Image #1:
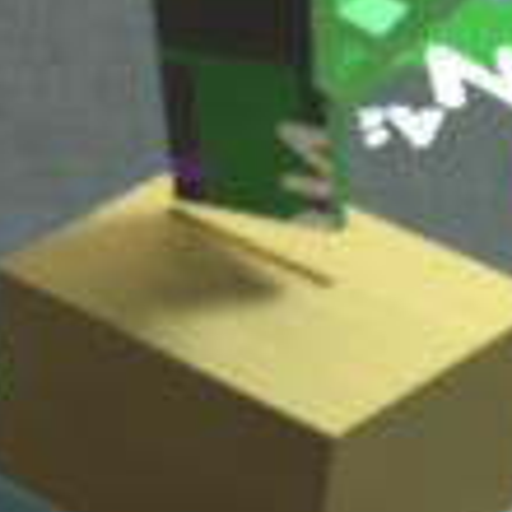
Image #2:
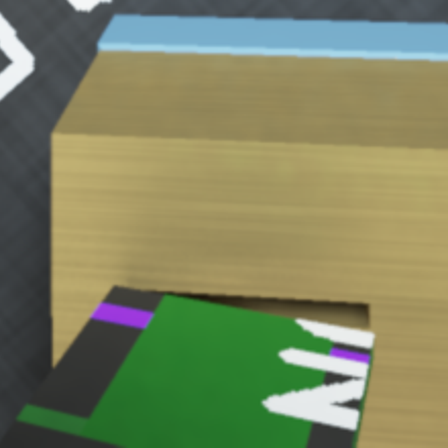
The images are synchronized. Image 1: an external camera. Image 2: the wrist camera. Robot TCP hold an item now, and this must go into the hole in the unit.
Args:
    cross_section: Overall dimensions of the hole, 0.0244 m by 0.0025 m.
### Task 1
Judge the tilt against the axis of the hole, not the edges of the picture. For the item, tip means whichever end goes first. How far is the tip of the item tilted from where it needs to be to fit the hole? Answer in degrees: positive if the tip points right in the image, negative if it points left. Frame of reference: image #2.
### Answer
+13°
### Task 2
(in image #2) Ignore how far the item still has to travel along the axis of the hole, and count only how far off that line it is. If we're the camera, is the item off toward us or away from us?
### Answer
toward us
